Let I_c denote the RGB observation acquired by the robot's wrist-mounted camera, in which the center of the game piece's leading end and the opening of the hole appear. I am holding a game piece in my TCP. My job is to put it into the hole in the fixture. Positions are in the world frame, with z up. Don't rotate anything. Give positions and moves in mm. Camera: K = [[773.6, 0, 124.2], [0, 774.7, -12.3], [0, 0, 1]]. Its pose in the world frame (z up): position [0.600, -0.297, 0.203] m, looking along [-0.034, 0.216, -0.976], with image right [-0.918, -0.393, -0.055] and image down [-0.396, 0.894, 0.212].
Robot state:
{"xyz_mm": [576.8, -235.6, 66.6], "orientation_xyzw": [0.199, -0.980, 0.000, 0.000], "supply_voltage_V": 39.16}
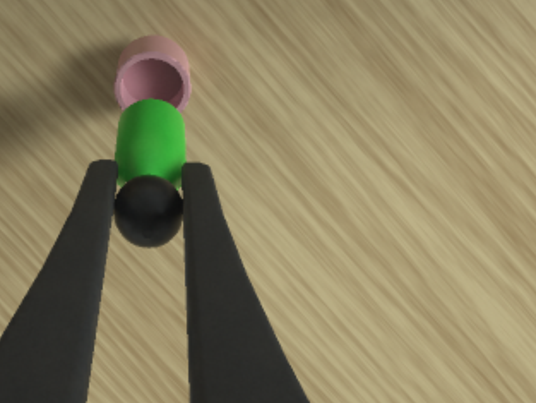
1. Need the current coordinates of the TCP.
[576.8, -235.6, 66.6]
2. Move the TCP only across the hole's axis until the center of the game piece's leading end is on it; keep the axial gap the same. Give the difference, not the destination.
[1.8, -3.9, 0.0]
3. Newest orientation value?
[0.199, -0.980, 0.000, 0.000]
